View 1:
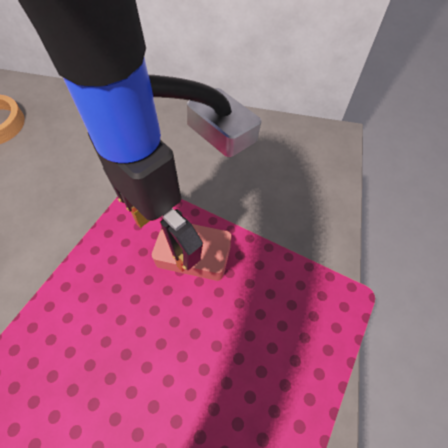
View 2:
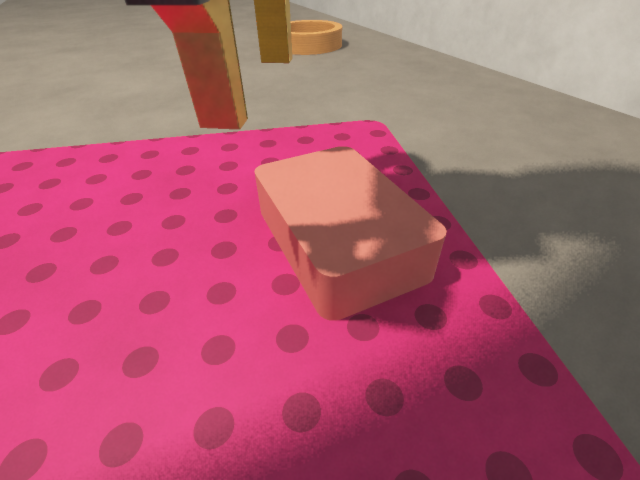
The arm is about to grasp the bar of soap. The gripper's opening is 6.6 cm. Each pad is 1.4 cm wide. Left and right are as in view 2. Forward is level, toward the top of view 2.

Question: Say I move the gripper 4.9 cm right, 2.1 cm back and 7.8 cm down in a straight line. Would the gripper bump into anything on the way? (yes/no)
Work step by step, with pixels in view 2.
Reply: Path of the gripper's tip: (255, 85) to (367, 257)
Height above the table: 7.7 cm to -0.1 cm
After 6.0 cm, a finger hits the bar of soap at (351, 167).
Answer: yes
